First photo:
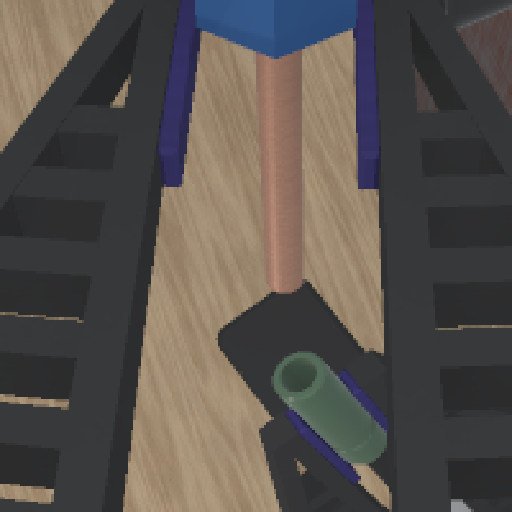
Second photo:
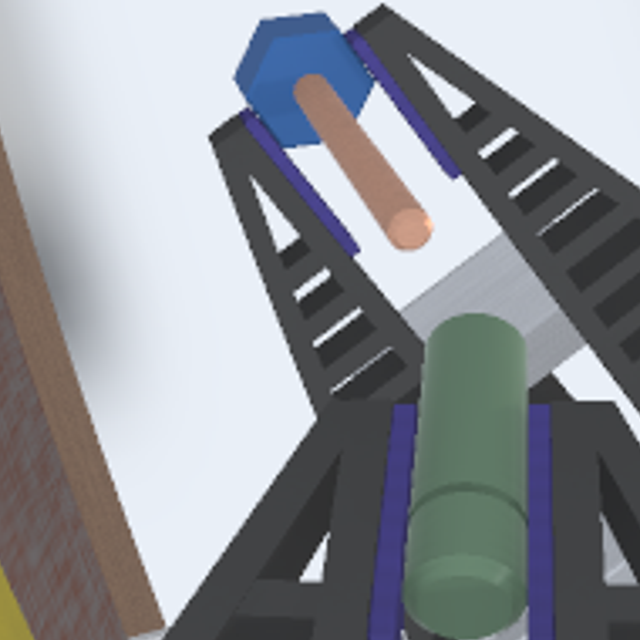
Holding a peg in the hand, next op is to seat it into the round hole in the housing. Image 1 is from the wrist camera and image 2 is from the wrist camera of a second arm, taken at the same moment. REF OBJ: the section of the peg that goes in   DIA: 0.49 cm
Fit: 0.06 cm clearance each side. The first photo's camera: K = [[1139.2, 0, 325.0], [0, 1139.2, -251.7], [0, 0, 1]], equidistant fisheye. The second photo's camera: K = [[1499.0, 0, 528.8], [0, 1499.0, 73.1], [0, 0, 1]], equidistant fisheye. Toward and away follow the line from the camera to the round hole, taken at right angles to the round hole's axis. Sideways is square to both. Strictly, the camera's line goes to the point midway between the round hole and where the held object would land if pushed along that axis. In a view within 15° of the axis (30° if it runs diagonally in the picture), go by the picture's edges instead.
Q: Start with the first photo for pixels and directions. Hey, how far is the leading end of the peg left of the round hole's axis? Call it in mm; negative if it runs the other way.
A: -7.2
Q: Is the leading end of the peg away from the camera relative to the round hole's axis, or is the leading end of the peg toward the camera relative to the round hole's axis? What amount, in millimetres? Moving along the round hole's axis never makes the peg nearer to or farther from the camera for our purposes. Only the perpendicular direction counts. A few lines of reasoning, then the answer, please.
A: Tip at (284, 281), round hole at (298, 375)
Gap along the axis ≈ 29.5 mm
Pushed straight in, it lands at (362, 375)
Its miss has a component of 40.8 px toward the camera
Scale that way ≈ 5.47 px/mm
Offset = 40.8 / 5.47 = 7.5 mm
=> 7.5 mm toward
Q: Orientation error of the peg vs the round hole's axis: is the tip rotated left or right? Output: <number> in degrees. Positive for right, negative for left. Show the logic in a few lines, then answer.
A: Tip at (284, 281)
30 mm back along its center line: (280, 126)
If it were straight, that would be at (180, 148)
The difference has a component of 90.1 px right
At about 8.92 px/mm, that's 90.1 / 8.92 = 10.1 mm
Its tail end leans asin(10.1 / 30) = 20° that way, so its tip points left
=> -20
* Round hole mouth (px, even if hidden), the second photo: (476, 351)
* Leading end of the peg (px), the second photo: (412, 232)
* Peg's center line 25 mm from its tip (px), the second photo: (353, 150)
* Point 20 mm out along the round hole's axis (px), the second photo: (482, 224)
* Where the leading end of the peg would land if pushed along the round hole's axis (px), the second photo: (390, 414)
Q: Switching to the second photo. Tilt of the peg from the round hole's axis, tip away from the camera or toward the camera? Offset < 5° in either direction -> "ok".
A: Toward
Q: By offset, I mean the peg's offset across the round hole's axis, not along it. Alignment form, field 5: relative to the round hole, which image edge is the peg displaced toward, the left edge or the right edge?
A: Left edge
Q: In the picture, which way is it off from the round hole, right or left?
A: left
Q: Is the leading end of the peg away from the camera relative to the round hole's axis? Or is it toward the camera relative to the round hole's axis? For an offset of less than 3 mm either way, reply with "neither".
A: Away
